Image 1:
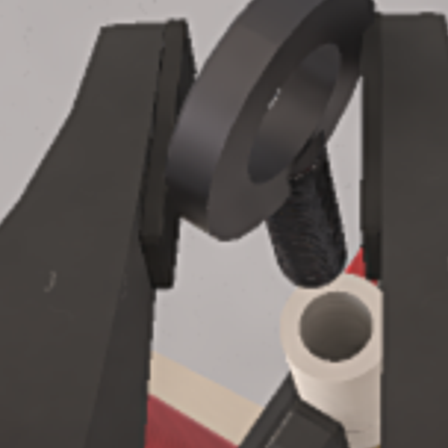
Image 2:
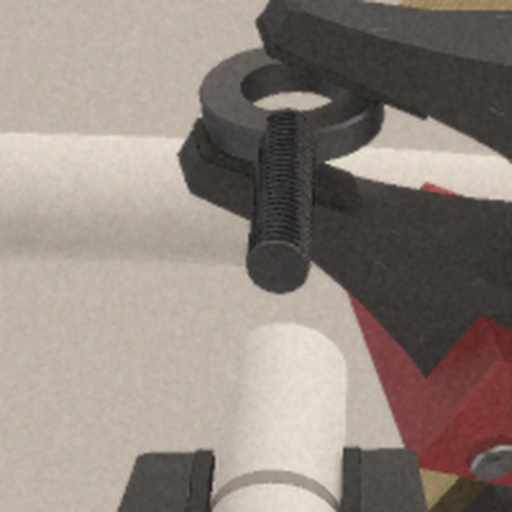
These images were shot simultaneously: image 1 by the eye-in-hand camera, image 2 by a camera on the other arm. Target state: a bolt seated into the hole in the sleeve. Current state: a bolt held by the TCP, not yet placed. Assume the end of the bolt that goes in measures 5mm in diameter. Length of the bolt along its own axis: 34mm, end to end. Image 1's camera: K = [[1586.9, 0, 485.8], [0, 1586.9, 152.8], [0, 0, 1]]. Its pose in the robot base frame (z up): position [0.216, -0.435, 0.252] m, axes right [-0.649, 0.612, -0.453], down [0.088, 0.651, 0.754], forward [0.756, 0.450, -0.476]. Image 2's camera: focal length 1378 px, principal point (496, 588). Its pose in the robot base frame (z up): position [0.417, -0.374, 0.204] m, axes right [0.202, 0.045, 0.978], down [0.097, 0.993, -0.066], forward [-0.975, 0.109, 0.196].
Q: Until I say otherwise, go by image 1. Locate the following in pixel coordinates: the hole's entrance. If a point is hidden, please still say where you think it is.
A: (336, 326)

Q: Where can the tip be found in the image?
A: (312, 257)

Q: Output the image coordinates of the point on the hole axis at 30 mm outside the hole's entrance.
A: (298, 171)

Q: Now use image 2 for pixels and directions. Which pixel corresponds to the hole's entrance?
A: (287, 371)

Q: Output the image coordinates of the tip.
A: (277, 269)

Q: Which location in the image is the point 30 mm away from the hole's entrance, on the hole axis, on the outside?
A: (303, 153)

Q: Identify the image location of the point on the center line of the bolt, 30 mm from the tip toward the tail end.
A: (294, 76)

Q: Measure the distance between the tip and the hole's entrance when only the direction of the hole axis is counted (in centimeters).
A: 1.0 cm

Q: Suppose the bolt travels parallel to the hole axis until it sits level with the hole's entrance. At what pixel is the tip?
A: (270, 352)

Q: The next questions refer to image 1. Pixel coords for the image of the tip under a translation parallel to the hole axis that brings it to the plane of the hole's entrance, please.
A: (324, 303)

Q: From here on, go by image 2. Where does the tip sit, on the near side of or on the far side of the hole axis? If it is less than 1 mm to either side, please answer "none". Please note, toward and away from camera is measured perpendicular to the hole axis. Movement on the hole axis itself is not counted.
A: Near side

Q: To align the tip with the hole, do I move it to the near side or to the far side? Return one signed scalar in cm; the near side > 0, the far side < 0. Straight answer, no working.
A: -0.2

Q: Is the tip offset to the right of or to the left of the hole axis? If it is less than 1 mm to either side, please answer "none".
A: Left

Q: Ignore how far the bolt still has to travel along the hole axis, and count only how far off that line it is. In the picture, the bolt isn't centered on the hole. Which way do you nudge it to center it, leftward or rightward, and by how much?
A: Rightward, 1 mm
